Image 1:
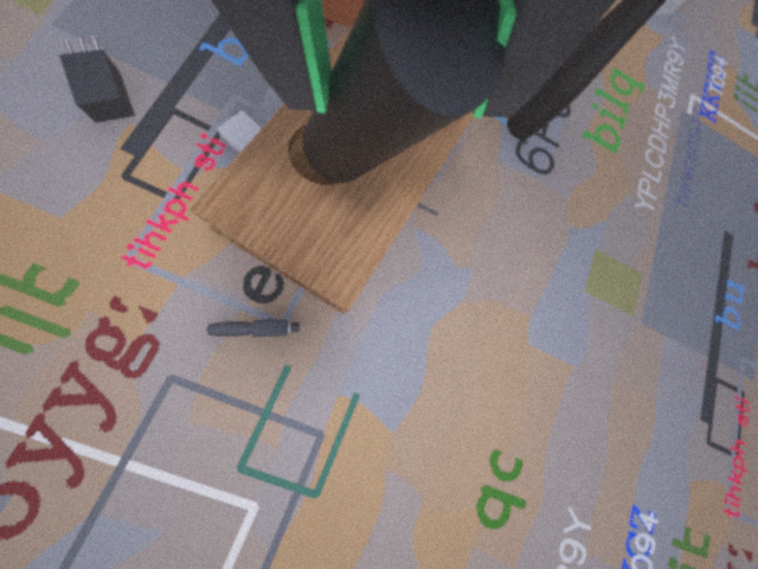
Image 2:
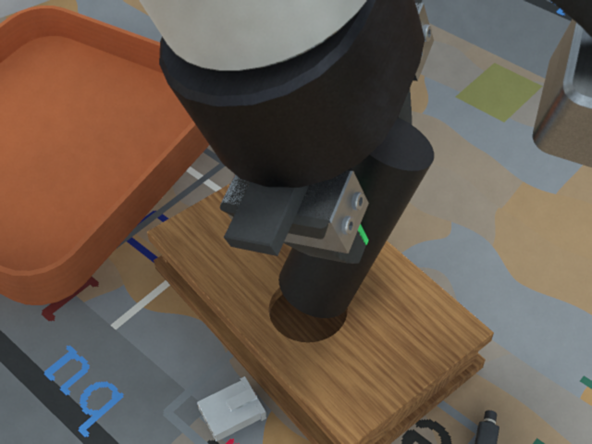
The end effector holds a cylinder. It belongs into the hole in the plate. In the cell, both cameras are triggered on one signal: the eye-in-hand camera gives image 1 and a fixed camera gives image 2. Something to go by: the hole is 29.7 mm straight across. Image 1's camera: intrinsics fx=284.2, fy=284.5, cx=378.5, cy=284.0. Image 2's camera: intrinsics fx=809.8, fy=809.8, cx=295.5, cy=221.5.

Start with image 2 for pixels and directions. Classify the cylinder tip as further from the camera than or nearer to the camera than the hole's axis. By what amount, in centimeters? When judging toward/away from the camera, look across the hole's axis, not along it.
0.51 cm further

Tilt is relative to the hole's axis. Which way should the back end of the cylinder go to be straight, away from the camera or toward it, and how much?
Toward the camera, 7.2 degrees.

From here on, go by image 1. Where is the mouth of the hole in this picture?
(323, 152)

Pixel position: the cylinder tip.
(337, 147)

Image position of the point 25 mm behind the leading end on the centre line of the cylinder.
(358, 125)

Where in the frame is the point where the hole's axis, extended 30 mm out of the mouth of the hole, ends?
(325, 97)

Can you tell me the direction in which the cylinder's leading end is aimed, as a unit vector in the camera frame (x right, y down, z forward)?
[-0.40, -0.14, 0.90]

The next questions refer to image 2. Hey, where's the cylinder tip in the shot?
(314, 288)

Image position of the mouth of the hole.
(308, 308)

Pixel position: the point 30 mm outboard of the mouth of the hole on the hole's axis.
(308, 259)

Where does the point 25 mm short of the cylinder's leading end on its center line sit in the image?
(338, 242)

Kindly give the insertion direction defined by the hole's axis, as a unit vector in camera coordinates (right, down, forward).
[0.01, 0.65, 0.76]

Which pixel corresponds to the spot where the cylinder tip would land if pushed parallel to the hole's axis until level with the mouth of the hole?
(314, 297)

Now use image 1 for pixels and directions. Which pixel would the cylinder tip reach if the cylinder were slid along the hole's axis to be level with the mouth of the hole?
(337, 155)
